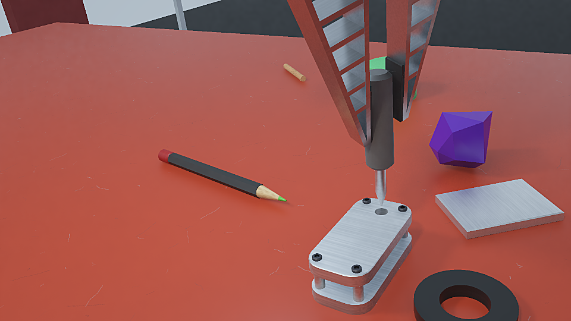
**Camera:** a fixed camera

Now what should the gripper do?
It's lined up and straight, so push it straight in.
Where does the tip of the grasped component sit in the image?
[381, 205]
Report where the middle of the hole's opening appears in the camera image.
[381, 211]
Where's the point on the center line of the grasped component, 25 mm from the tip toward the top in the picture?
[379, 163]
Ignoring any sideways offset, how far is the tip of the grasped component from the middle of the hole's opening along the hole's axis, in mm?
4 mm
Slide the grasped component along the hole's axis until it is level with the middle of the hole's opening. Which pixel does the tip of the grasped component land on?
[381, 211]
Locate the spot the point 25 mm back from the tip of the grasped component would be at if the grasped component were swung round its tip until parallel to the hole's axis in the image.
[379, 163]
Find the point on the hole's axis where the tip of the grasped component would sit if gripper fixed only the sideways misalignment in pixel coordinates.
[381, 205]
